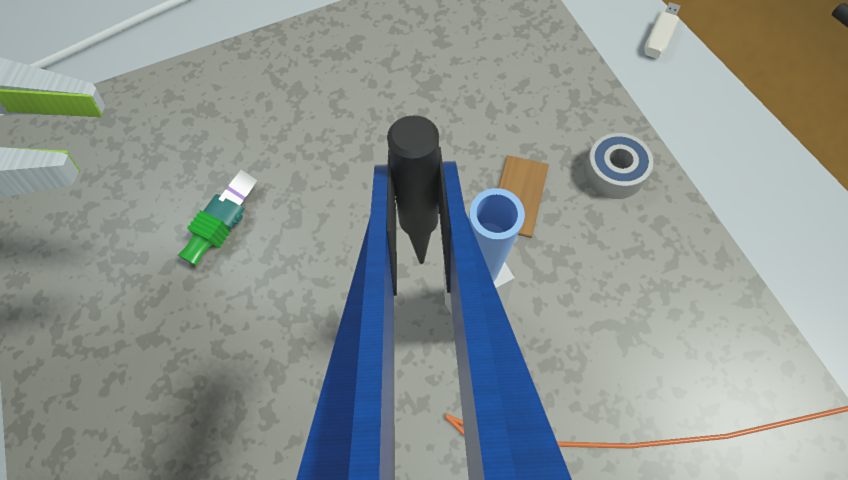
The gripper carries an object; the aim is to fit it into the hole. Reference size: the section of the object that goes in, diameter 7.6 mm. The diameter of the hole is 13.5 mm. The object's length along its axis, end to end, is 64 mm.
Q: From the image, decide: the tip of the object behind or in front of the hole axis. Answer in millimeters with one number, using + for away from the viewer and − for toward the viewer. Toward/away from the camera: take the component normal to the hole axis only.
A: -23
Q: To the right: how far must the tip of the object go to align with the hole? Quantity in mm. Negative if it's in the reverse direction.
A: +20
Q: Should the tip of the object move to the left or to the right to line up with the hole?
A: Right
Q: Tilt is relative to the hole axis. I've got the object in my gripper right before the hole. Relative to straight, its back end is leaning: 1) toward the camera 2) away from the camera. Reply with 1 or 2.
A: 2
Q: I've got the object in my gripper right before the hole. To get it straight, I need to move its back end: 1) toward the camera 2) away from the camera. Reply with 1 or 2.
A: 1
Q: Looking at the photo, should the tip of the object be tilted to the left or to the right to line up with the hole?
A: To the left.
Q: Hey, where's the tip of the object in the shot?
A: [421, 261]
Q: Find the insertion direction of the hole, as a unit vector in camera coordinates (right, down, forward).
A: [0.01, 0.33, 0.95]
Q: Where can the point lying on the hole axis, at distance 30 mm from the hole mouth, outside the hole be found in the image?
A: [510, 172]
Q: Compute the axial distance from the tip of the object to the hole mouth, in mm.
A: 9
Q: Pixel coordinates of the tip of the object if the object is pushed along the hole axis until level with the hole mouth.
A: [421, 270]
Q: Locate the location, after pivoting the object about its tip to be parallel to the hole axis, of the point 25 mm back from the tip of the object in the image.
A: [420, 234]
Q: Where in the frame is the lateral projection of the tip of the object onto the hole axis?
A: [500, 202]
